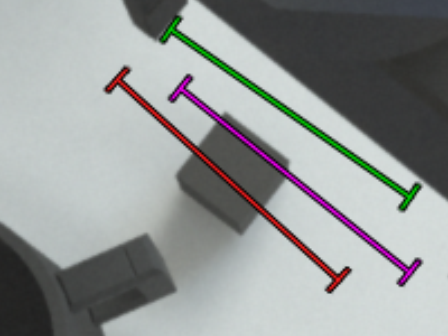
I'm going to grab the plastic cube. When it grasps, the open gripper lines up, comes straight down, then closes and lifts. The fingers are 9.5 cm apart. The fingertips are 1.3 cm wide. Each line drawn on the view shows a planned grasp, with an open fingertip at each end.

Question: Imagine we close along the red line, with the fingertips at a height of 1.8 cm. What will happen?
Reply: It's held firmly, and lifts cleanly.
